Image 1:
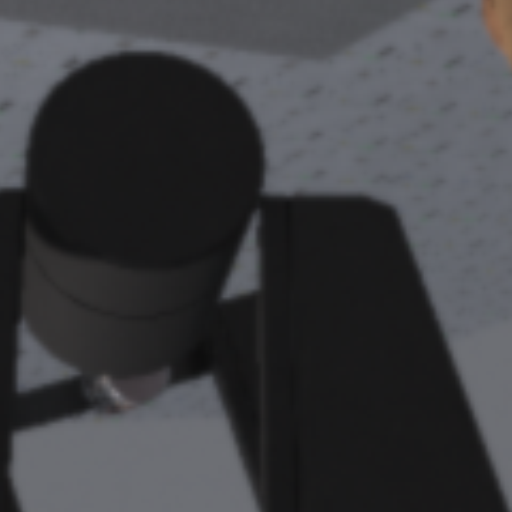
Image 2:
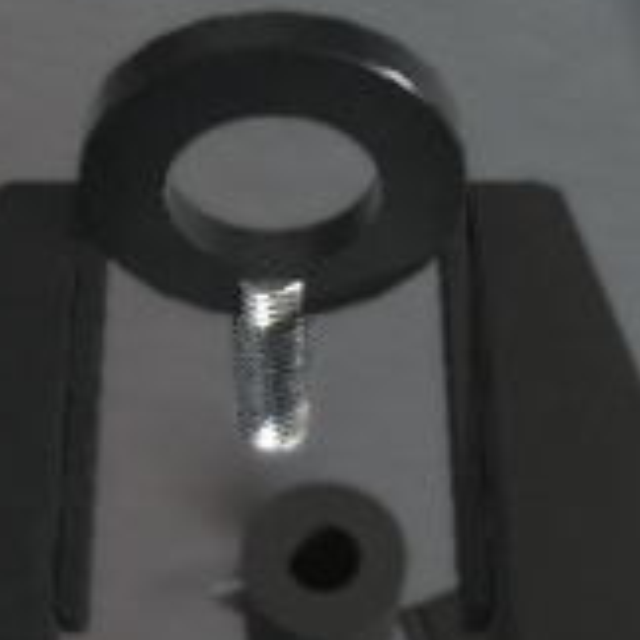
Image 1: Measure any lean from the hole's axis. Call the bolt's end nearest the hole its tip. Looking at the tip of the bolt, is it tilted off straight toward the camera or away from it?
Toward
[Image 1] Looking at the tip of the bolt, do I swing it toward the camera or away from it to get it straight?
Away
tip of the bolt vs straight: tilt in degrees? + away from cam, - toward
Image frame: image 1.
-11°
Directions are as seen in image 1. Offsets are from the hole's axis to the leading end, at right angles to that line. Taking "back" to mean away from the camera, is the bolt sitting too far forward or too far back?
too far back
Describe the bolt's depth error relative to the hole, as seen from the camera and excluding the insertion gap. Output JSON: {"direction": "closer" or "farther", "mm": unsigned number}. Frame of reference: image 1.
{"direction": "farther", "mm": 3.1}
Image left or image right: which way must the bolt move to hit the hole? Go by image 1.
Image left
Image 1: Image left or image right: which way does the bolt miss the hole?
Image right
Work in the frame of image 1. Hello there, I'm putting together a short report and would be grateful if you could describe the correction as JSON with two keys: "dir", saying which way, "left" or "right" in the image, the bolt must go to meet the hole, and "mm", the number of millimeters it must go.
{"dir": "left", "mm": 3.7}
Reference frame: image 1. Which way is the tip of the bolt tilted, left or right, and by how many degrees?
Right, 8 degrees
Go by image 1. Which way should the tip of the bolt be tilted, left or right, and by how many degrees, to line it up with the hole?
Left, 8 degrees
